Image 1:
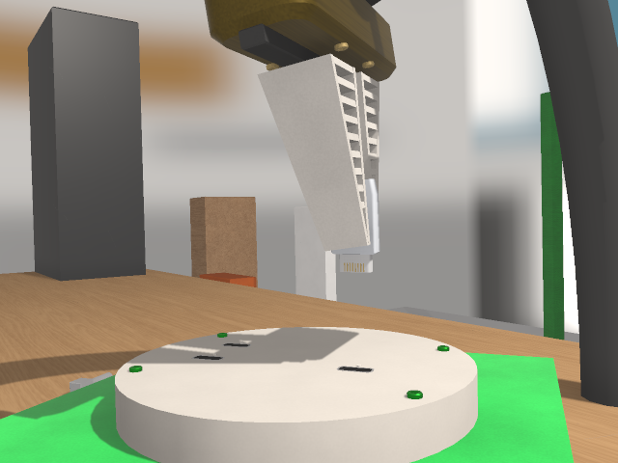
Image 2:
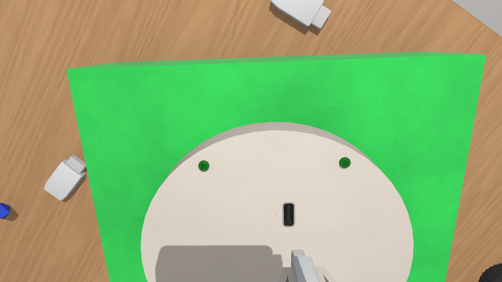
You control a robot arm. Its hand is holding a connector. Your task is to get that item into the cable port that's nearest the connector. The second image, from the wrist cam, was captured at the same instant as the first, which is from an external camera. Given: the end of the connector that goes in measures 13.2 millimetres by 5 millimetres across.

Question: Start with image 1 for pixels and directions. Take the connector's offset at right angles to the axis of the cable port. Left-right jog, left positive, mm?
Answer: 1 mm
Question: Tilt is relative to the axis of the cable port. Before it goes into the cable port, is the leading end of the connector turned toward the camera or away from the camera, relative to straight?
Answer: away
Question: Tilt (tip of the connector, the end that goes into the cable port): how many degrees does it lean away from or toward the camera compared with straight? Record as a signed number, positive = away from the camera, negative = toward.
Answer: 4°
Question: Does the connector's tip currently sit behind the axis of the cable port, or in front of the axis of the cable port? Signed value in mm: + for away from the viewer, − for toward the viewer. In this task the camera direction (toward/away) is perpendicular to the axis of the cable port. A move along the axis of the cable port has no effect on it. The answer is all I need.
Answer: 0
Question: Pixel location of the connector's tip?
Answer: [356, 272]
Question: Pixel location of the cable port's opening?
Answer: [355, 369]
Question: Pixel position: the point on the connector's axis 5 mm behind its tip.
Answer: [355, 259]
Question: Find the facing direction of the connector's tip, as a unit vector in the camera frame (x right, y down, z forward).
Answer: [0.03, 1.00, 0.08]
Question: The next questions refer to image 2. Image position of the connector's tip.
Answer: [297, 262]
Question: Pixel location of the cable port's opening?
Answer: [288, 214]
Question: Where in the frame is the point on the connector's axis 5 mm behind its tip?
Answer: [299, 271]
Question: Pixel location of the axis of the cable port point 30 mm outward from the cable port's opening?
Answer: [294, 250]
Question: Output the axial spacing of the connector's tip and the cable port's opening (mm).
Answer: 40 mm
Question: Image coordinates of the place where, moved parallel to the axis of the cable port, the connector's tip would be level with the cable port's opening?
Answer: [288, 212]
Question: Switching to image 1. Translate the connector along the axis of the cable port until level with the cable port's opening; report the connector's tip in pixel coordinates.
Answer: [358, 369]
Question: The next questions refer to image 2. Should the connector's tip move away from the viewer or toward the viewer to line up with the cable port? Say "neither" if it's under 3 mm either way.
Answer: neither
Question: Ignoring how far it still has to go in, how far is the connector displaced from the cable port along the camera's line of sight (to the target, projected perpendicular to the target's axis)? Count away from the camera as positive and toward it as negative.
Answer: -1 mm
